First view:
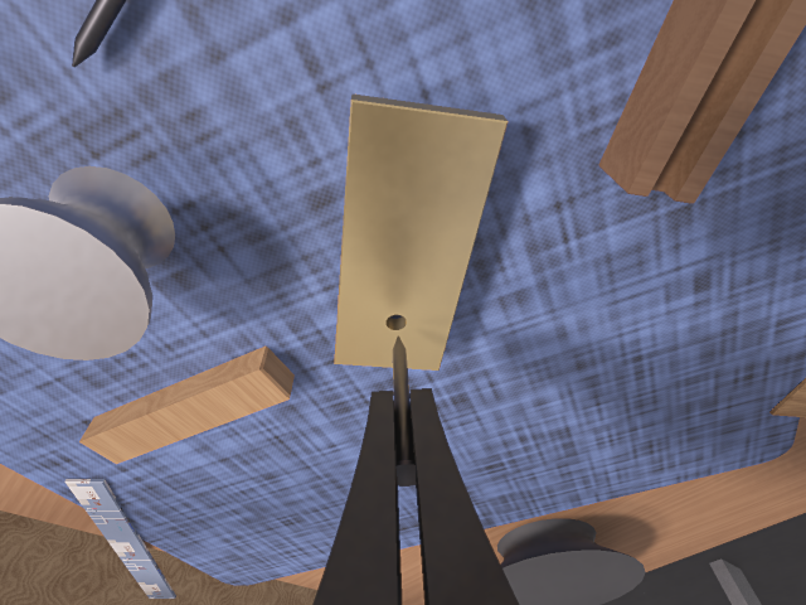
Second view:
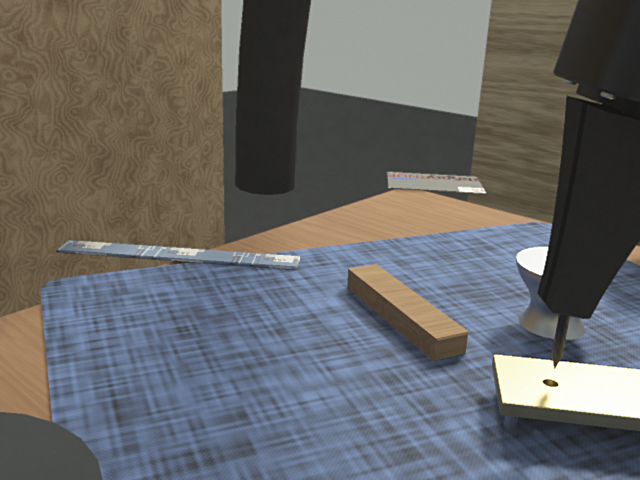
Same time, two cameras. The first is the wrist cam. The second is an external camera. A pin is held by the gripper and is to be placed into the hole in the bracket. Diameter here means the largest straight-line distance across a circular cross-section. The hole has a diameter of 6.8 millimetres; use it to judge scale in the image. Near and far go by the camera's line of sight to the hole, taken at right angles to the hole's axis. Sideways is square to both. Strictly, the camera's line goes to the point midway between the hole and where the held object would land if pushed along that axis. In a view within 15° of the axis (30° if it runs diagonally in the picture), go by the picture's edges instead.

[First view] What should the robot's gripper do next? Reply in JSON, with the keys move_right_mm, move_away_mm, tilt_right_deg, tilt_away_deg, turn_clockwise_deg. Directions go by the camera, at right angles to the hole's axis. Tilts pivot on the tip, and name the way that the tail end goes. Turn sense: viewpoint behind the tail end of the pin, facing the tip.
{"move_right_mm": -0.5, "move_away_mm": 0.3, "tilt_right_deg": 0, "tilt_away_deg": 0, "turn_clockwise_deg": 0}
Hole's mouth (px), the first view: [396, 322]
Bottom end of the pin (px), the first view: [398, 336]
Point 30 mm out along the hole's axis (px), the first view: [400, 394]
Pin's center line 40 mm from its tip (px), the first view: [404, 448]
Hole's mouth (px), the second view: [550, 383]
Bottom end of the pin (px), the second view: [554, 369]
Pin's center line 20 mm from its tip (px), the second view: [562, 325]
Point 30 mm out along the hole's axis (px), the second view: [562, 318]
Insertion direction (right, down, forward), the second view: [-0.04, 0.93, 0.35]
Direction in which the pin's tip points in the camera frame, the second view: [-0.04, 0.93, 0.35]
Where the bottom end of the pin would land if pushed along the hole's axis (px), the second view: [551, 383]
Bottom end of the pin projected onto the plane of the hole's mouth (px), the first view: [397, 321]
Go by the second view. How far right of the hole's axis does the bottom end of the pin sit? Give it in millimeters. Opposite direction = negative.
0.5
